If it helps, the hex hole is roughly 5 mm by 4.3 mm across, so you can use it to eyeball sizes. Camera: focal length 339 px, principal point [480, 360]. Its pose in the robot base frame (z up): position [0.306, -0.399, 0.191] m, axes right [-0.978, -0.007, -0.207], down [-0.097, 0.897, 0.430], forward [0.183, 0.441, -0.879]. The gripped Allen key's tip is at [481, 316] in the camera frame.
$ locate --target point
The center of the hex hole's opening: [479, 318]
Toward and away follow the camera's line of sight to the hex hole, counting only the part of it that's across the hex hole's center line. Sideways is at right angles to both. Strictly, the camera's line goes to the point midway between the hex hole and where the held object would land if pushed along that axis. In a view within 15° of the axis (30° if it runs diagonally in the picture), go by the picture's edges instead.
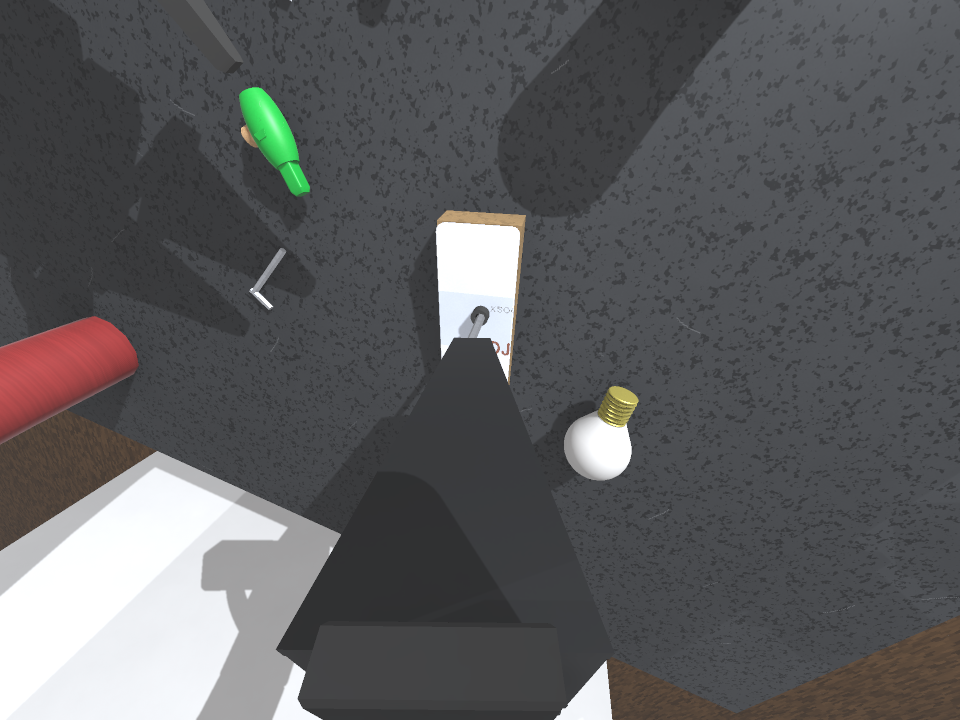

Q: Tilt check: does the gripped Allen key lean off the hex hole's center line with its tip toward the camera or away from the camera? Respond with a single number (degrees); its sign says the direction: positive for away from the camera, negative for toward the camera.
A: -5
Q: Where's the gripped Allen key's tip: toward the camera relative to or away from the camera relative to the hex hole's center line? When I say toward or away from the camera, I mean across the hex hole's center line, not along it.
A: toward
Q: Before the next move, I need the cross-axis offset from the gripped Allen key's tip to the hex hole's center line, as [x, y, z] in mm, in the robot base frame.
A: [1.9, 2.4, -0.2]
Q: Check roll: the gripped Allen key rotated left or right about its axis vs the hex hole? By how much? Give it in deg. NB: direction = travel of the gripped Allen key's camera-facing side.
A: Can't tell exactly from this view: probably between 4° left and 30° right. I'd look again from closer, or from another side.
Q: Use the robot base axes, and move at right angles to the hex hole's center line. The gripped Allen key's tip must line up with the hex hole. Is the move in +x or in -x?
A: +x
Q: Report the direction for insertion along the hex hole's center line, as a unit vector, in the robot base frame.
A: [0.00, -0.10, -1.00]
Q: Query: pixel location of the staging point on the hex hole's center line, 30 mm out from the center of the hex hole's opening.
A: [465, 345]
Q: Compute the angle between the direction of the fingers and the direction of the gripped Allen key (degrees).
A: 12°
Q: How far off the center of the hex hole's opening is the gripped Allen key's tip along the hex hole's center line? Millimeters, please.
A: 3.2 mm
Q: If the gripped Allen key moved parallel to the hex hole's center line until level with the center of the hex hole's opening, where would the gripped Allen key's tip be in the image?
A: [482, 314]
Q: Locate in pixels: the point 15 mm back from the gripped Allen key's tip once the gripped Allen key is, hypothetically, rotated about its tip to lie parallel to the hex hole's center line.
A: [474, 329]
